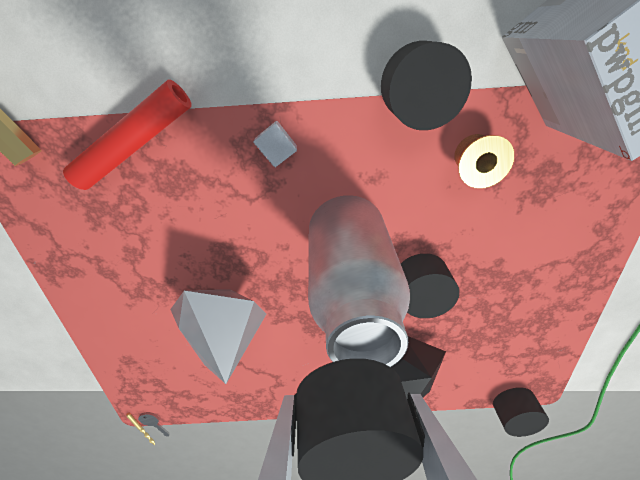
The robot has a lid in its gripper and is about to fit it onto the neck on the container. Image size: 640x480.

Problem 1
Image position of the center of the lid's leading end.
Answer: (348, 392)
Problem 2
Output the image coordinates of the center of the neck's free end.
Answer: (367, 347)
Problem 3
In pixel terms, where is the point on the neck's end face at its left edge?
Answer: (328, 352)
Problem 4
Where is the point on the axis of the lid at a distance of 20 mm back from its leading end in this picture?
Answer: (356, 437)
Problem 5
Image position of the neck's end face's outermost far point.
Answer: (370, 372)
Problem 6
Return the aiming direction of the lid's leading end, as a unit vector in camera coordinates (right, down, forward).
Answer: [-0.08, -0.54, 0.84]
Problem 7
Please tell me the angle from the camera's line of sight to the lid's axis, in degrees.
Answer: 57.1
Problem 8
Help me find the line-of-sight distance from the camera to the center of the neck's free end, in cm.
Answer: 19.4 cm
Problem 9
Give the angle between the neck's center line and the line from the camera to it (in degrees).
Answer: 49.0
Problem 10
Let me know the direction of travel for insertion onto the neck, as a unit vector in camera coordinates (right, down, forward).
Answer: [-0.02, -0.52, 0.85]
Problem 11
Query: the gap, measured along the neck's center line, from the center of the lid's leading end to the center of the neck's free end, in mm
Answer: 28
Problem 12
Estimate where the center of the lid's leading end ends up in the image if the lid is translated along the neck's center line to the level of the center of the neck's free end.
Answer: (343, 345)
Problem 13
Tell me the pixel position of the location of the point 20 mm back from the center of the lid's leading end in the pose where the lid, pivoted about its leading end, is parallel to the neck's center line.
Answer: (353, 436)
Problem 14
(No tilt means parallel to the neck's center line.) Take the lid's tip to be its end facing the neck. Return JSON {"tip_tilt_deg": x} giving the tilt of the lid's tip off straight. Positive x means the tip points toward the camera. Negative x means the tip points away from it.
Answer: {"tip_tilt_deg": 2.0}
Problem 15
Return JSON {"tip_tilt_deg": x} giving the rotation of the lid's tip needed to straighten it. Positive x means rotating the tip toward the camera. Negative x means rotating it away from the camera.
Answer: {"tip_tilt_deg": -2.0}
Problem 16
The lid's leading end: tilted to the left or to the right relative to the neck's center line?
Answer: Left
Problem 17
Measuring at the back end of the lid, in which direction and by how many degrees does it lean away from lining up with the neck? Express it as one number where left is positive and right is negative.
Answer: -3.1°
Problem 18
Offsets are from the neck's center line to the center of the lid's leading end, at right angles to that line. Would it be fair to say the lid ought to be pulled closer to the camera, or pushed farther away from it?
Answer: pushed
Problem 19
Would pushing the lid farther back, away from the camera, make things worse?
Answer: No
